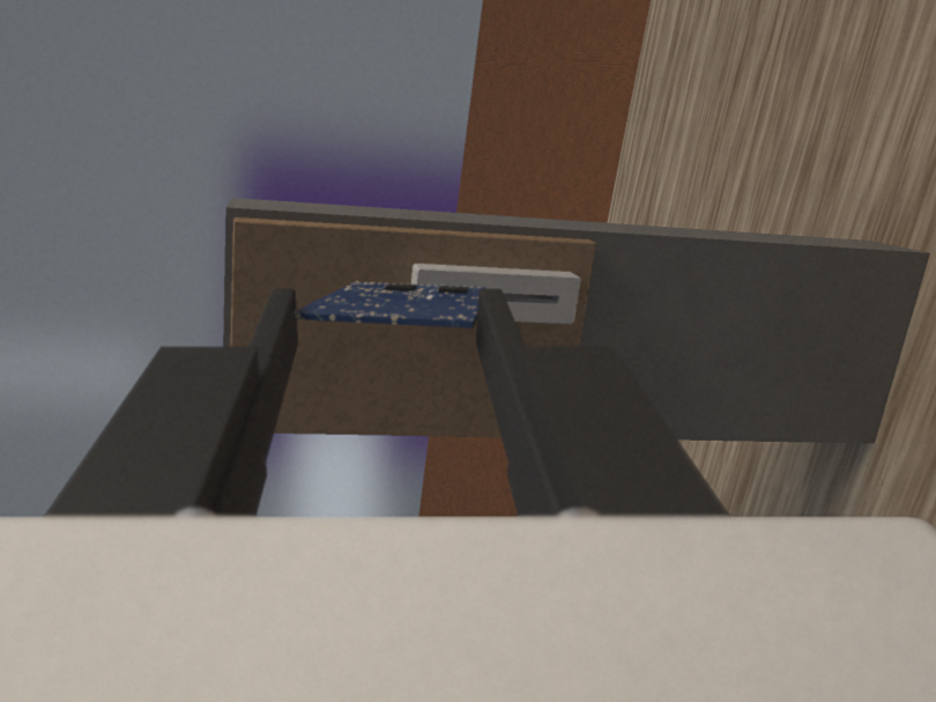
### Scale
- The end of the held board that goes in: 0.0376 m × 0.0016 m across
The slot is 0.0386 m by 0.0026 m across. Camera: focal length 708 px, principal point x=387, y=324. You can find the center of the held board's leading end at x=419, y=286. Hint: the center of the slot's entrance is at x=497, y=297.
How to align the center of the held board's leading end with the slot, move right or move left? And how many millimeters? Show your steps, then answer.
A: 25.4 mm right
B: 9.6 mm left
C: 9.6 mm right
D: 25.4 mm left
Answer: Tip at x=419, y=286, slot at x=497, y=297
Gap along the axis ≈ 7.7 mm
Pushed straight in, it lands at x=414, y=280
Its miss has a component of 83.4 px left
Scale that way ≈ 3.28 px/mm
Offset = 83.4 / 3.28 = 25.4 mm
Final answer: A
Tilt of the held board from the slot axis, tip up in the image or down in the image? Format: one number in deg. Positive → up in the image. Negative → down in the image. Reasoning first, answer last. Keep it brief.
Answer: Tip at x=419, y=286
50 mm back along its center line: x=388, y=313
If it were straight, that would be at x=460, y=339
The difference has a component of 24.7 px up in the image
At about 4.43 px/mm, that's 24.7 / 4.43 = 5.6 mm
Its rear end leans asin(5.6 / 50) = 6° that way, so its tip points down in the image
Final answer: -6
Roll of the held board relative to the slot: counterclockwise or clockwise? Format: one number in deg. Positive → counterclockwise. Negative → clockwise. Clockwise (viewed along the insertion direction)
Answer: +4
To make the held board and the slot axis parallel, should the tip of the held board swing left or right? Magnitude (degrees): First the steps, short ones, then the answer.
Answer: Tip at x=419, y=286
50 mm back along its center line: x=388, y=313
If it were straight, that would be at x=460, y=339
The difference has a component of 70.1 px left
At about 4.55 px/mm, that's 70.1 / 4.55 = 15.4 mm
Its rear end leans asin(15.4 / 50) = 18° that way, so its tip points right
Final answer: left, 18°
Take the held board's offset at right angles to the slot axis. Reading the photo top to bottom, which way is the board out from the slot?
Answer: Toward the top
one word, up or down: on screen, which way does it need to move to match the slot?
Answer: down
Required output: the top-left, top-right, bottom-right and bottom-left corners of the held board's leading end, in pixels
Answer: x=355, y=281, x=486, y=286, x=486, y=292, x=355, y=287
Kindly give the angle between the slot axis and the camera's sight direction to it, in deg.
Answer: 22°
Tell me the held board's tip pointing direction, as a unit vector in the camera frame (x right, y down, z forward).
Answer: [0.18, -0.17, 0.97]
